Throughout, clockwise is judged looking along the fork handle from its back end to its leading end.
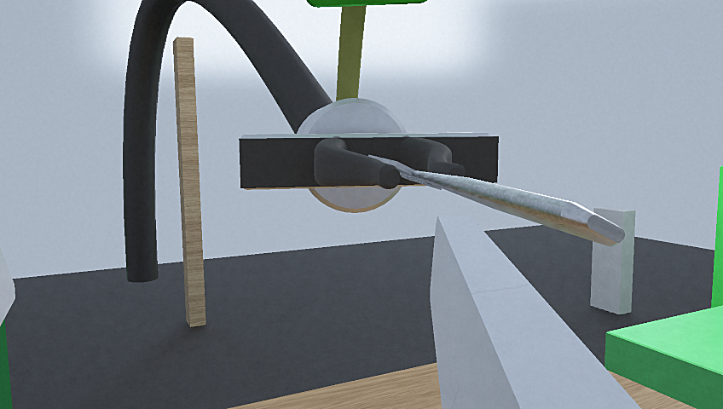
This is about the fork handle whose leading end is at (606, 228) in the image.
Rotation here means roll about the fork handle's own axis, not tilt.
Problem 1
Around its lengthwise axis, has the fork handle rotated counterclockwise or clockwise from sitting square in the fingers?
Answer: counterclockwise
